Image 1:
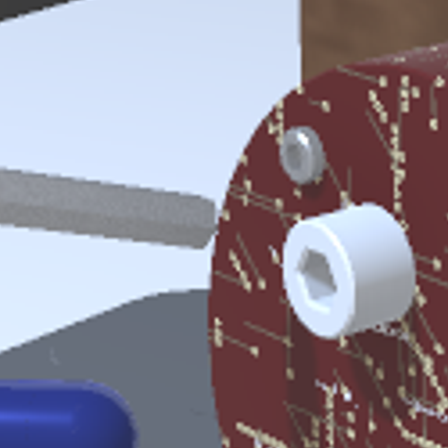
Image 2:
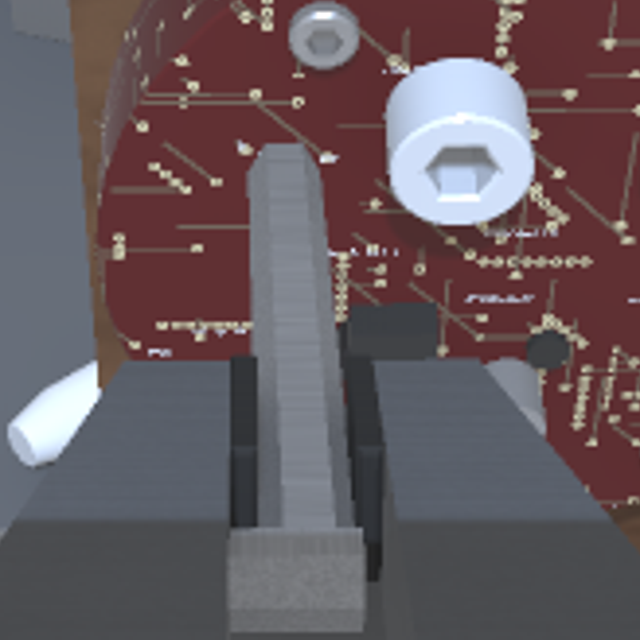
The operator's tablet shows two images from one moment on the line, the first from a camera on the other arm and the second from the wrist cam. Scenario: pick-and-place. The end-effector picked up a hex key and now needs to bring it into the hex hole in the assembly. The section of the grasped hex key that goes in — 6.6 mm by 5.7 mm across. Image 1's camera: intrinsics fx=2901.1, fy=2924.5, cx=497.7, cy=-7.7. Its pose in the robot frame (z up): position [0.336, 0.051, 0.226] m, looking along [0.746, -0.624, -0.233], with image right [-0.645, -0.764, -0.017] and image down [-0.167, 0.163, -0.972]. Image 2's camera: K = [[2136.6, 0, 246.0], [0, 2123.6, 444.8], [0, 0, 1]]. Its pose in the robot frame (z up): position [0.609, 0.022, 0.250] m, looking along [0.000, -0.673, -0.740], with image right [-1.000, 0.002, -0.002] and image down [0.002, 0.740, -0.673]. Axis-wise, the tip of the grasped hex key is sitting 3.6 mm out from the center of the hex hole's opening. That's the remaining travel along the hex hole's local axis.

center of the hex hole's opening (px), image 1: (316, 280)
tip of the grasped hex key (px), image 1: (203, 222)
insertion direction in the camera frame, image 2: [0.00, -0.74, 0.67]
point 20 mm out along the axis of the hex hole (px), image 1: (168, 321)

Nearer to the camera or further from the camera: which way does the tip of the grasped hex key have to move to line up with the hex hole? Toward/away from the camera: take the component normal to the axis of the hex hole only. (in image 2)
further
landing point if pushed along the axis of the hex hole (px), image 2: (283, 145)

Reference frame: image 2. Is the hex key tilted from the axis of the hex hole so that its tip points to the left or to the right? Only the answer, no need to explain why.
left

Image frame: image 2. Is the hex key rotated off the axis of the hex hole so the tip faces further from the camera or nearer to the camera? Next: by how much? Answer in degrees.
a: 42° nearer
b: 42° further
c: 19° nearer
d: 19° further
d

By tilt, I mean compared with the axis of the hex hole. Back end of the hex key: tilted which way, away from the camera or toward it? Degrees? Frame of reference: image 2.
Toward the camera, 19°
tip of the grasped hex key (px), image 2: (283, 170)

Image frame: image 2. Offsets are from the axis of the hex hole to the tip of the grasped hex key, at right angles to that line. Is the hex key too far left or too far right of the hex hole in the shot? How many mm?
Left, 16.5 mm

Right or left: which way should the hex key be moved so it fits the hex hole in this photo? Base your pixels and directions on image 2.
right
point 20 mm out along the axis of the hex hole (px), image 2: (477, 321)
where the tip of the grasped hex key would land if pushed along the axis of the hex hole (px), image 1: (228, 216)
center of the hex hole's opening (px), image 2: (462, 174)
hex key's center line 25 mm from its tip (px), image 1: (24, 199)
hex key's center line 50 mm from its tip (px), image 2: (300, 428)
